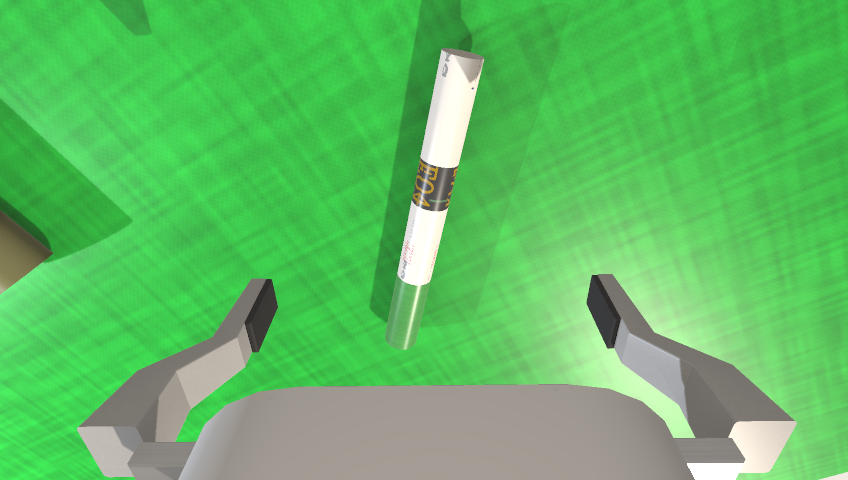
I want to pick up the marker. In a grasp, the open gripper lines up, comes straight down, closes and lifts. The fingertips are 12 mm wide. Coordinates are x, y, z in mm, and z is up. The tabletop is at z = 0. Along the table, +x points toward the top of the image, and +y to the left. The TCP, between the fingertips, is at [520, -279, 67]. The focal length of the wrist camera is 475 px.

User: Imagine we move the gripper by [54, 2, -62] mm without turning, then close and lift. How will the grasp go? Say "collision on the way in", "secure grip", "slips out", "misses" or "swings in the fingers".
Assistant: secure grip

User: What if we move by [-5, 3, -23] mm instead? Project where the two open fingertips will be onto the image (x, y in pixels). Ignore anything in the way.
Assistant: [287, 267] and [560, 264]

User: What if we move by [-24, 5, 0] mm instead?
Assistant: [270, 348] and [560, 344]

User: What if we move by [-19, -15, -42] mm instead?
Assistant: [344, 269] and [586, 265]

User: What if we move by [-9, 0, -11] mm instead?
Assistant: [288, 293] and [574, 290]
